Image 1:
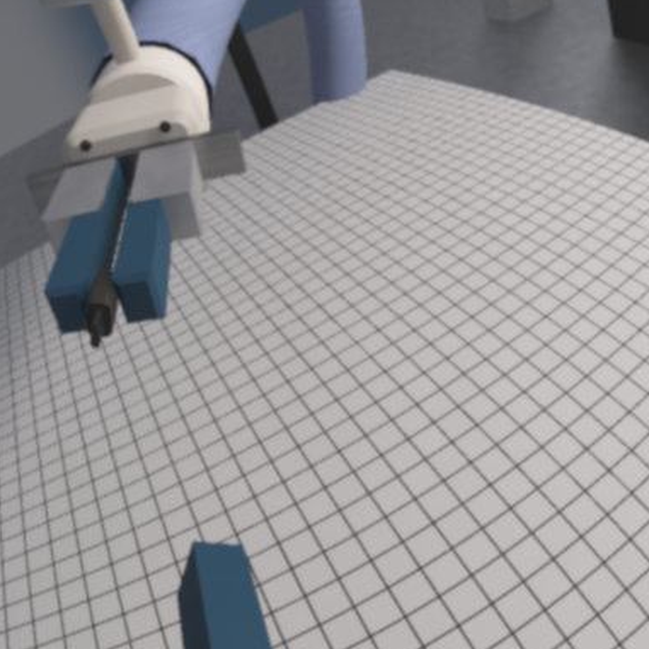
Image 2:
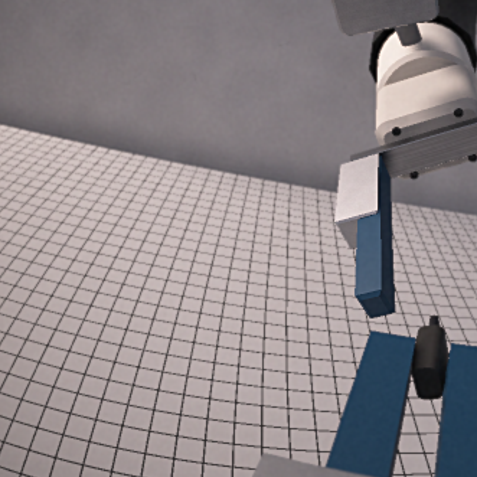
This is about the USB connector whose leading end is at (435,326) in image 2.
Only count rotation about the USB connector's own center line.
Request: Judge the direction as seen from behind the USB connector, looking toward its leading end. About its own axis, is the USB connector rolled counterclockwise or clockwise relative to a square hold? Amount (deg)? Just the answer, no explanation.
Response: counterclockwise, 15 degrees
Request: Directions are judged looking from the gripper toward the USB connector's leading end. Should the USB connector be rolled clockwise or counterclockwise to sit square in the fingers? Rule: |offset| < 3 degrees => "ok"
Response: clockwise
